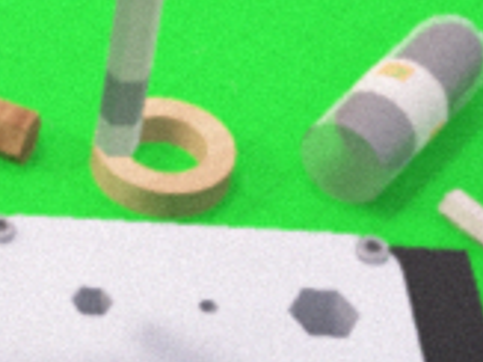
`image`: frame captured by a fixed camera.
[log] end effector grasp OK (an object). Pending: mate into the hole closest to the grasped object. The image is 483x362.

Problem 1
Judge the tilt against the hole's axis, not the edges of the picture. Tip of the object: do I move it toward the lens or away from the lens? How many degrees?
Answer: Toward the lens, 2°
